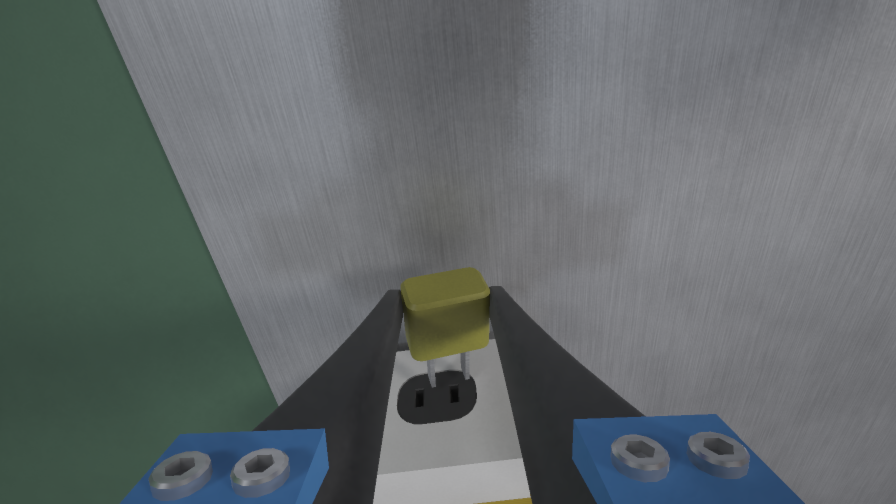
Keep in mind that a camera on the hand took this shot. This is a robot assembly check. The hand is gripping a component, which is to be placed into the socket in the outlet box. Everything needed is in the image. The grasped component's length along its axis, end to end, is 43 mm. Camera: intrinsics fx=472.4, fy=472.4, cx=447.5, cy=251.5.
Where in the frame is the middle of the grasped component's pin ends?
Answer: (448, 377)
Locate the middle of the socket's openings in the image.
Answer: (436, 395)
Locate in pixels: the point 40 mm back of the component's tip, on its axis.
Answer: (444, 292)
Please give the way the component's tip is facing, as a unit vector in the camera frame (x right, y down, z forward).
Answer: [0.03, 0.83, 0.55]
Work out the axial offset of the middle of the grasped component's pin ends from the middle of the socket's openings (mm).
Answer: 2.5 mm
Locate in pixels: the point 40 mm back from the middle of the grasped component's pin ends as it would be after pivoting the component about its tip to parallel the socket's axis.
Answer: (430, 291)
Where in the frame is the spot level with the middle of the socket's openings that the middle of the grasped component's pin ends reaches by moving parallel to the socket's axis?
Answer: (449, 382)
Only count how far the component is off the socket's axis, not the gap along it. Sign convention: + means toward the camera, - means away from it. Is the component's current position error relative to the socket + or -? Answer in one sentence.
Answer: The error is -.
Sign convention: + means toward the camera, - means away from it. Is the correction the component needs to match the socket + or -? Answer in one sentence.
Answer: The correction is +.
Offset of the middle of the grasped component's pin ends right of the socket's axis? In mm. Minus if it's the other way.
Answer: 5.7
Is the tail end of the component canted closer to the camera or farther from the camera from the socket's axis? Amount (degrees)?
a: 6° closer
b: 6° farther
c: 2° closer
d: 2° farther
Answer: c
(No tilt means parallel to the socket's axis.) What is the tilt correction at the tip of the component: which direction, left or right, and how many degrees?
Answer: Right, 7°
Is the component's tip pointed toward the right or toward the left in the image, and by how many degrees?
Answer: Toward the left, 7°
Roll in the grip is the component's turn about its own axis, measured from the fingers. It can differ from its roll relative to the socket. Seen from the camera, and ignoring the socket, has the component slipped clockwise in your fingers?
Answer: No
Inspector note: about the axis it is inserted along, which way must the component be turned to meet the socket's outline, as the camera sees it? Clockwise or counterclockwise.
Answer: clockwise
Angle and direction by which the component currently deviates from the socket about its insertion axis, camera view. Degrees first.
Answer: 13° counterclockwise
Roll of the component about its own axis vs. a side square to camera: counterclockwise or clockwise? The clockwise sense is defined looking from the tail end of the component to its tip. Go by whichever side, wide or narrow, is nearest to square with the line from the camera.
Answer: Counterclockwise
